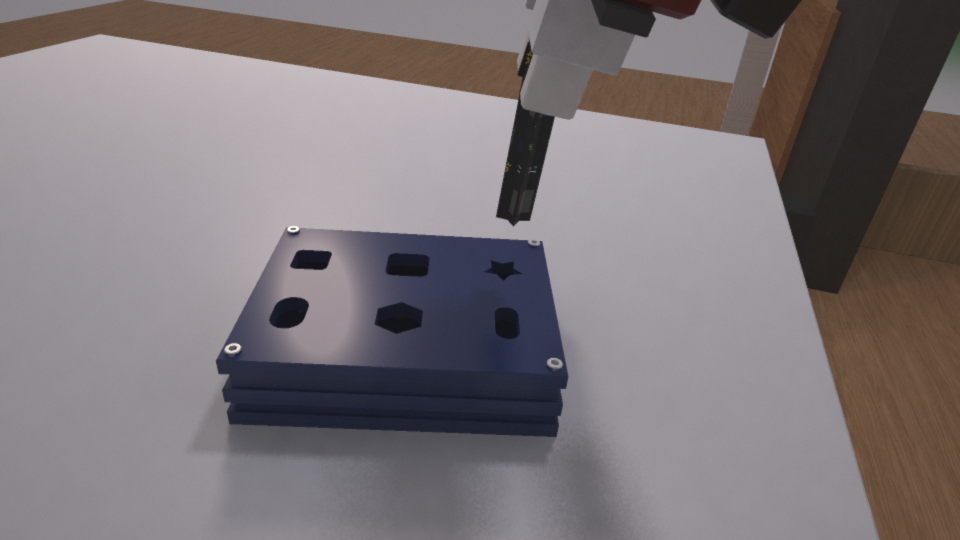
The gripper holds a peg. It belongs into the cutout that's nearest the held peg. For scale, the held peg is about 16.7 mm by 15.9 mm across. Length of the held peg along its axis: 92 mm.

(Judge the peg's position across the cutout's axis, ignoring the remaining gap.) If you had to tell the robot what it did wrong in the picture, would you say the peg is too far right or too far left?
I'd say it's too far right.
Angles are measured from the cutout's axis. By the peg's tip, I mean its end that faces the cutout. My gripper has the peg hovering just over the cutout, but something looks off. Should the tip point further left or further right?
Further right.
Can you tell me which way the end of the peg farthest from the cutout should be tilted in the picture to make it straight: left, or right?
Left
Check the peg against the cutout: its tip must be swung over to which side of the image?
Right
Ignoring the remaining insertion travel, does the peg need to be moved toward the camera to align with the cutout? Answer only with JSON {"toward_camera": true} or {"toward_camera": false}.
{"toward_camera": false}
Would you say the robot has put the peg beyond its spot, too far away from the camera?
No
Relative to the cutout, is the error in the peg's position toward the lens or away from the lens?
Toward the lens
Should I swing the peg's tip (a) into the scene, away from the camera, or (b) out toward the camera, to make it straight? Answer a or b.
b
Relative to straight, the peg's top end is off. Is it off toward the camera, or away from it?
toward
